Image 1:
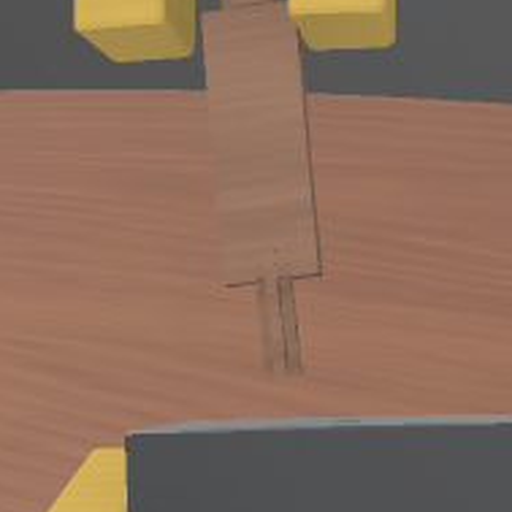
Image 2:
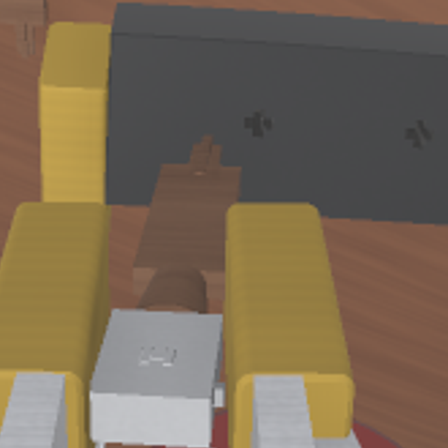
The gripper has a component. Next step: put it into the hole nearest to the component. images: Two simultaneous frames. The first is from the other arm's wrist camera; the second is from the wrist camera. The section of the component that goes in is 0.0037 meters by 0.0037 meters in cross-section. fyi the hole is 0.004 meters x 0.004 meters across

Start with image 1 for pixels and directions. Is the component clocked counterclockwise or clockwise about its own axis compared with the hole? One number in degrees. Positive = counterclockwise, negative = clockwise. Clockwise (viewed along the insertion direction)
3
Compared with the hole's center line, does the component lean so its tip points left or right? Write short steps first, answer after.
Tip at (283, 376)
30 mm back along its center line: (256, 91)
If it were straight, that would be at (282, 89)
The difference has a component of 25.5 px left
At about 9.6 px/mm, that's 25.5 / 9.6 = 2.7 mm
Its rear end leans asin(2.7 / 30) = 5° that way, so its tip points right
Answer: Right
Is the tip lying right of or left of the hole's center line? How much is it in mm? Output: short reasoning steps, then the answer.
Tip at (283, 376), hole at (354, 420)
Gap along the axis ≈ 4.7 mm
Pushed straight in, it lands at (285, 422)
Its miss has a component of 69.0 px left
Scale that way ≈ 9.62 px/mm
Offset = 69.0 / 9.62 = 7.2 mm
Answer: 7.2 mm left
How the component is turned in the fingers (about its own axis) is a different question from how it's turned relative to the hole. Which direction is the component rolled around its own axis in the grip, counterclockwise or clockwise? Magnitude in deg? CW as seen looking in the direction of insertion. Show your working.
Across its tip, its midline runs from (266, 378) to (301, 374)
Square in the fingers, that would run from (266, 378) to (301, 374)
So it's rolled about 0°
Answer: 0°
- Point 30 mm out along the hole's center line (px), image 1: (350, 134)
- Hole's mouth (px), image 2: (259, 123)
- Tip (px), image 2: (207, 148)
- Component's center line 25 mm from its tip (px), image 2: (190, 227)
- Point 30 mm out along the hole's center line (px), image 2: (271, 214)
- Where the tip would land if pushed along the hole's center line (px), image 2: (207, 135)
